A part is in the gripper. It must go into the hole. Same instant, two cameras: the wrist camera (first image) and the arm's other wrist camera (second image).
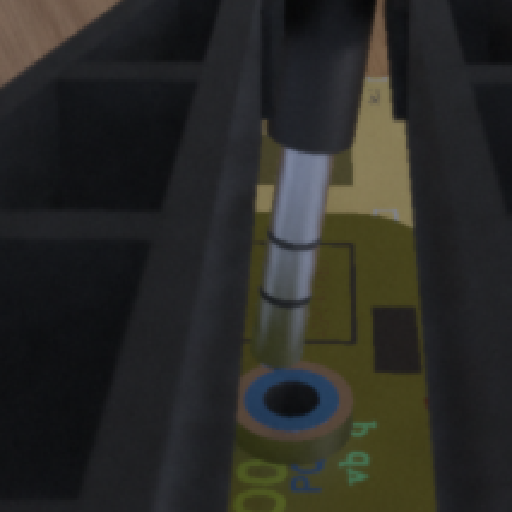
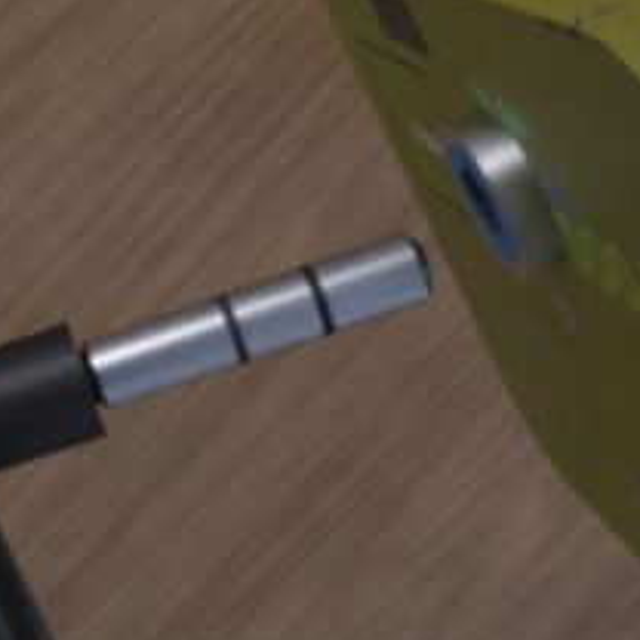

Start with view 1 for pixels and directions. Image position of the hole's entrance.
(291, 399)
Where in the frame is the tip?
(274, 357)
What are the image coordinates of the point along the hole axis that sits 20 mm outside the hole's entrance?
(292, 253)
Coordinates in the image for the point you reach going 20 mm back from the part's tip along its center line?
(298, 209)
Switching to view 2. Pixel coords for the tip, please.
(423, 263)
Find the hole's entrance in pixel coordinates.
(482, 203)
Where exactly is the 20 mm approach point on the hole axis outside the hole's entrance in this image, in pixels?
(267, 308)
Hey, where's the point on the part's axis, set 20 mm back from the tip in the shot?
(197, 340)
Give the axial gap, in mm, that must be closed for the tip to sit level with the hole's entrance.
6.7 mm
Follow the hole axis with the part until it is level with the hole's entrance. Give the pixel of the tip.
(497, 227)
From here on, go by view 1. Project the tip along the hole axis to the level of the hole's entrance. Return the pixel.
(274, 406)
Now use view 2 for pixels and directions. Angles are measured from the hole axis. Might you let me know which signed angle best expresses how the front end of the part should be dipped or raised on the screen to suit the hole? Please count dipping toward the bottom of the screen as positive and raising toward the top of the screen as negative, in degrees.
-7°
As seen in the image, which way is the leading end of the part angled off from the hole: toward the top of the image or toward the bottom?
bottom
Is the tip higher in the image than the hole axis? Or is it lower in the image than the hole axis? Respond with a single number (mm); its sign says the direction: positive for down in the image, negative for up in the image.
2.4
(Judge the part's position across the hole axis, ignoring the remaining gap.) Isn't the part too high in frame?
No
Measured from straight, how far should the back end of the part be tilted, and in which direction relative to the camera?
2°, away from the camera
